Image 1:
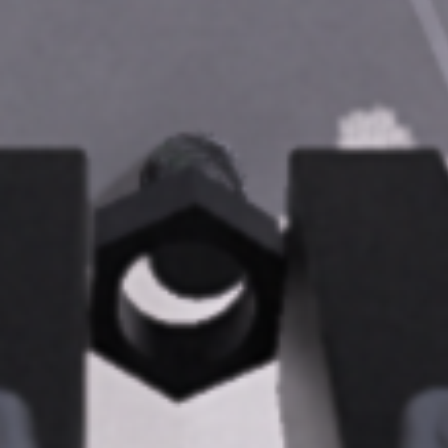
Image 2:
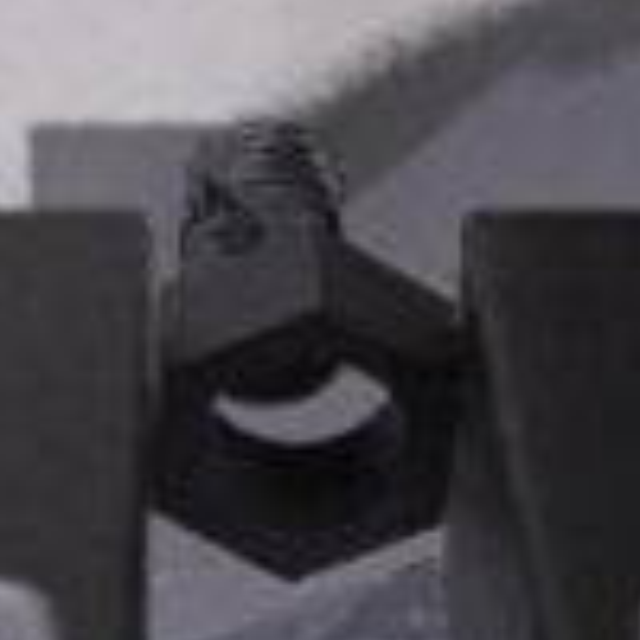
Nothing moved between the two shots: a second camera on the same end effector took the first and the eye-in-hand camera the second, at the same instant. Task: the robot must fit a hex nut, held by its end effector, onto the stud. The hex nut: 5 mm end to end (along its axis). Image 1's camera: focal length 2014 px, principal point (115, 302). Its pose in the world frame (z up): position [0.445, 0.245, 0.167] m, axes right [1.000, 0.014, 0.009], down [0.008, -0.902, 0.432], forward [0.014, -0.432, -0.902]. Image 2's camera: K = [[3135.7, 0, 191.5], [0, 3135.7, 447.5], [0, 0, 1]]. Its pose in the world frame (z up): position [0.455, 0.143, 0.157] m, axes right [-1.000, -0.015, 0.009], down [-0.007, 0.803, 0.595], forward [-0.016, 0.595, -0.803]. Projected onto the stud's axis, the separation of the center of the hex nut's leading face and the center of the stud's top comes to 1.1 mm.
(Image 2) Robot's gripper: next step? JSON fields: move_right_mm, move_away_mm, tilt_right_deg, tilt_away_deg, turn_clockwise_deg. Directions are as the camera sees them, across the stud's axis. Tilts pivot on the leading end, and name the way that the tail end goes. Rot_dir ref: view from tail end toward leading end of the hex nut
{"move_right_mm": -1.0, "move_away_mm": 0.0, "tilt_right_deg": 0, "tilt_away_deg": 0, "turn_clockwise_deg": 0}
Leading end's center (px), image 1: (182, 262)
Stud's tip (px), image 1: (200, 253)
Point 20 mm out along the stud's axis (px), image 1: (222, 443)
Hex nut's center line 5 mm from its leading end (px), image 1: (186, 305)
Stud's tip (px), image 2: (268, 341)
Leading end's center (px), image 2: (298, 358)
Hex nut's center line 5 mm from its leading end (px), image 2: (304, 448)
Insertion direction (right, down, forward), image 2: [-0.01, -0.60, 0.80]
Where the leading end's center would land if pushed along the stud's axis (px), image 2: (297, 339)
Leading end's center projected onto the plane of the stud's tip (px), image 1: (181, 254)
